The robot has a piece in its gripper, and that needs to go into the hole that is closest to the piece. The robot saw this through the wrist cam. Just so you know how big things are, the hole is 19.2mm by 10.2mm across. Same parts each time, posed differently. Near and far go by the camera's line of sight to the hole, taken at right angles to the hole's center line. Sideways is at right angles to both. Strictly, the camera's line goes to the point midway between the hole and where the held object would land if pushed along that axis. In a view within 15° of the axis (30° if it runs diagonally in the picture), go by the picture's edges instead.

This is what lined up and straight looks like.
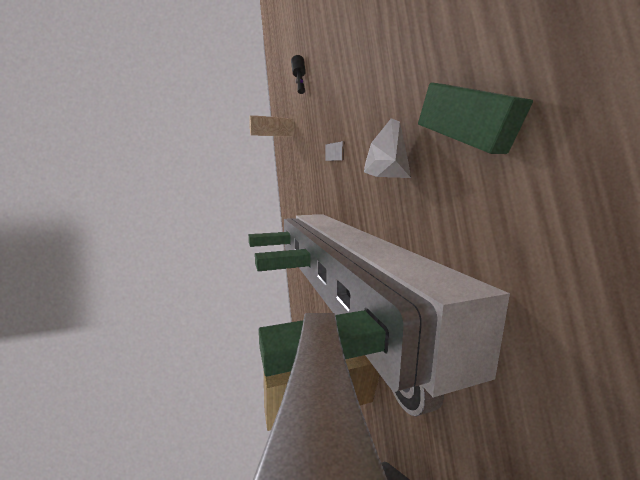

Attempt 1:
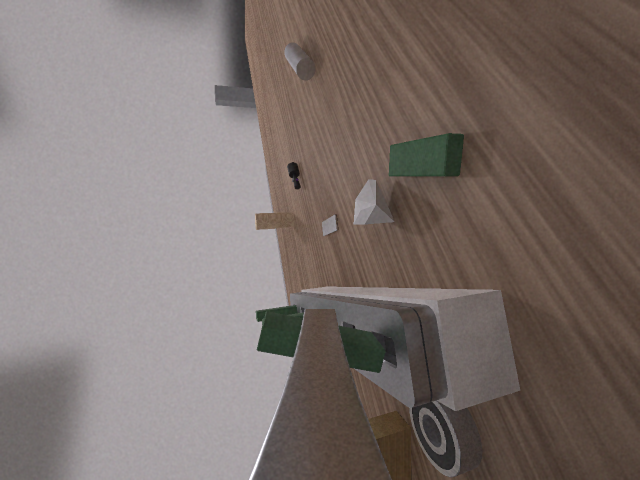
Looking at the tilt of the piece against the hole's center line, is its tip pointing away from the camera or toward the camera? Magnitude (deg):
Toward, 1°
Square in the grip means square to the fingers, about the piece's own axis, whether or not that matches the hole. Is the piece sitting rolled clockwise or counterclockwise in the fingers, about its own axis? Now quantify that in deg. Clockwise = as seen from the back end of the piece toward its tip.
Counterclockwise, 10°
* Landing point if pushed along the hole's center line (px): (384,349)
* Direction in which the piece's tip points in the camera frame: [0.96, 0.23, 0.13]

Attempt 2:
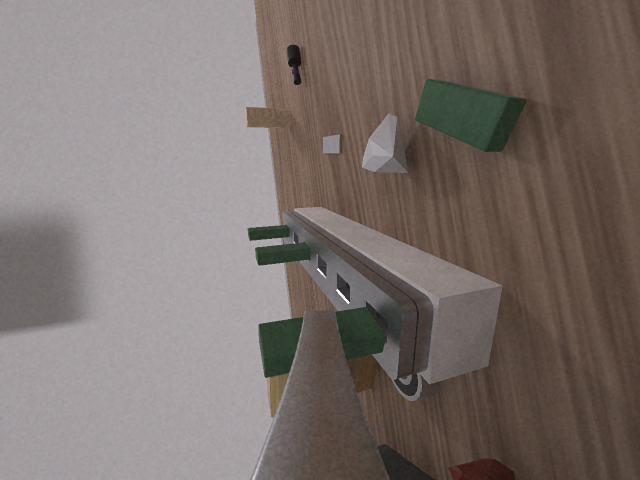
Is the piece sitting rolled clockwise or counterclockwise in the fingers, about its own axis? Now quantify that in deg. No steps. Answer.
Clockwise, 12°
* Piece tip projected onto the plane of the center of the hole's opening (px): (380,326)
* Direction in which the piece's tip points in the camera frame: [0.95, -0.07, 0.30]

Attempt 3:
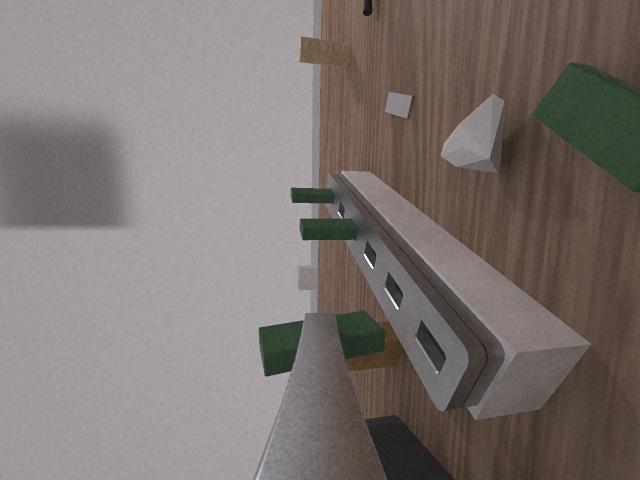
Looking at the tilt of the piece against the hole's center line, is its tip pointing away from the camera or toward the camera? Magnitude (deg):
Away, 4°
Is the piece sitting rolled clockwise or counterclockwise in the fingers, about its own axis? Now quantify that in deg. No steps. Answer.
0°
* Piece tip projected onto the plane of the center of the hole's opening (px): (419,325)
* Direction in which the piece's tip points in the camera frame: [0.95, -0.07, 0.30]
